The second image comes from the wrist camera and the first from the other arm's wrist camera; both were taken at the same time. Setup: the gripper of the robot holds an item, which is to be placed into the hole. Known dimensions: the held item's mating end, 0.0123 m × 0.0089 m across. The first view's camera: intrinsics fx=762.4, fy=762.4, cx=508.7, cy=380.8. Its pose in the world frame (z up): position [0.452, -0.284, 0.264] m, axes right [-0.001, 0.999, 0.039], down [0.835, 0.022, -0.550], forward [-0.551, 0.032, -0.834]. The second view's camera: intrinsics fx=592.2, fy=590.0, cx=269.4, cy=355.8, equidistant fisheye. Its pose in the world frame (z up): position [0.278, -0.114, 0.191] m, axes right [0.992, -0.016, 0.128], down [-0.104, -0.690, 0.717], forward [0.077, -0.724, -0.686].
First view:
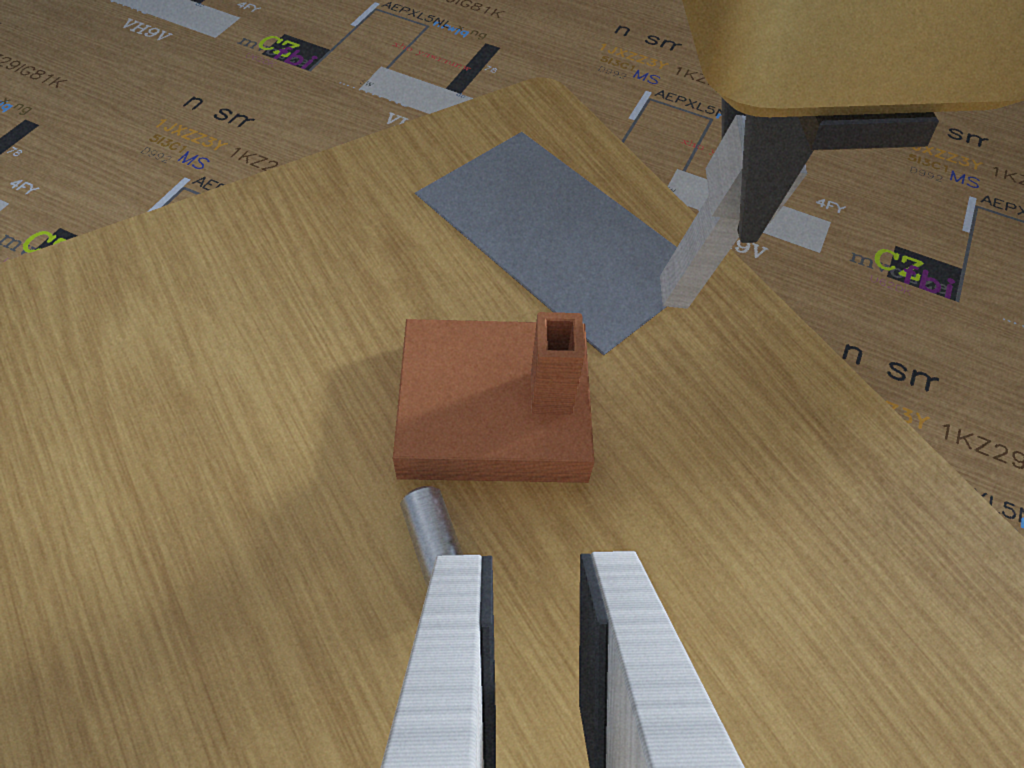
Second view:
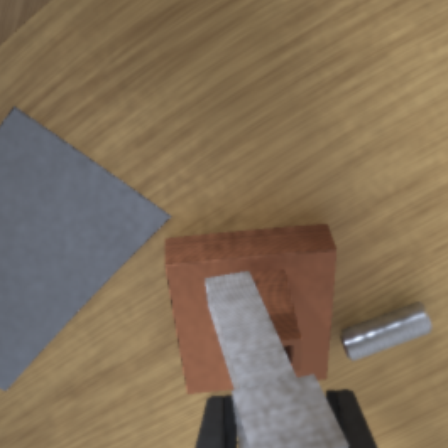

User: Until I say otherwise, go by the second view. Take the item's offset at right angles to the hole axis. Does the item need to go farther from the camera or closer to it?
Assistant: Farther from the camera, by 40 mm.
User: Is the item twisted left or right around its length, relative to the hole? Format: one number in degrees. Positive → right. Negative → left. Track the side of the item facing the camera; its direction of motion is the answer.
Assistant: 0
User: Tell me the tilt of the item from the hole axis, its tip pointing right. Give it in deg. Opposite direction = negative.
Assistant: -8
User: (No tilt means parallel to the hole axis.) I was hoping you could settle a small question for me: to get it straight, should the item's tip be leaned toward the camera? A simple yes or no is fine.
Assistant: Yes
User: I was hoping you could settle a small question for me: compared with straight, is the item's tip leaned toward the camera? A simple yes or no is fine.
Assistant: No
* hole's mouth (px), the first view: (560, 334)
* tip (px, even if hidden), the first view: (673, 293)
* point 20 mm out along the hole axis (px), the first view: (566, 296)
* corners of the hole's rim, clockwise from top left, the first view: (546, 319), (573, 320), (574, 349), (547, 349)
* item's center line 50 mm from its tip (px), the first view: (734, 199)
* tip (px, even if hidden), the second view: (227, 287)
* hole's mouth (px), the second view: (273, 357)
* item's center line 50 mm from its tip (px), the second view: (273, 407)
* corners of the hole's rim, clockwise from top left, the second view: (254, 350), (292, 346), (291, 365), (255, 369)
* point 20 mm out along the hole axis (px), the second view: (281, 403)
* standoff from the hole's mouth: 8 mm
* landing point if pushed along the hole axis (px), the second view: (225, 270)
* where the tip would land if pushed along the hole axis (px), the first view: (668, 306)
